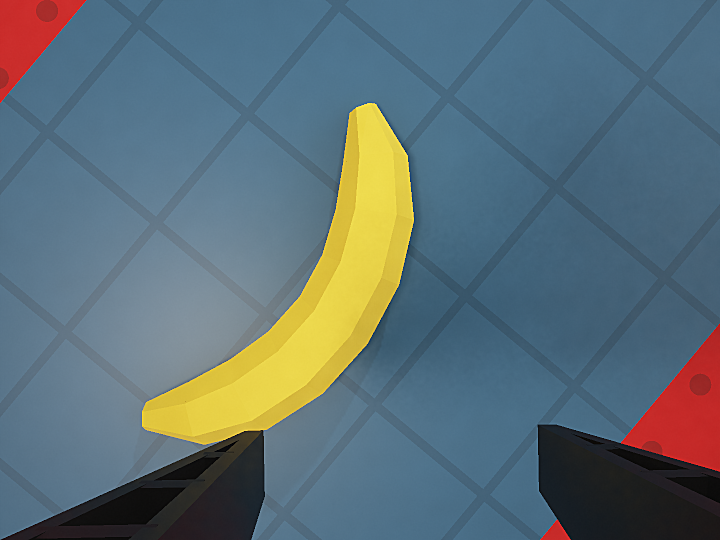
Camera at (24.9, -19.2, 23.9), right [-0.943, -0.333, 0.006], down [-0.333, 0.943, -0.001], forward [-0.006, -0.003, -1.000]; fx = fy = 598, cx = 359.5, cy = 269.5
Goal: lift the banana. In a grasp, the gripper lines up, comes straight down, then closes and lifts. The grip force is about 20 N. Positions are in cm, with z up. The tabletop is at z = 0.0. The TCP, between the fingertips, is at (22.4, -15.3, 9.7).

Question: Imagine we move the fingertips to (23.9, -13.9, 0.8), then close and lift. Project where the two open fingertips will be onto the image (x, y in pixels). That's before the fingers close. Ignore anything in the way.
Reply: (250, 409) and (418, 406)

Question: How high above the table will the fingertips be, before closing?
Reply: 0.8 cm

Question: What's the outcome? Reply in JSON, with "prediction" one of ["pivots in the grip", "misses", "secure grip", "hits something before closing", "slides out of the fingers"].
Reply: {"prediction": "hits something before closing"}
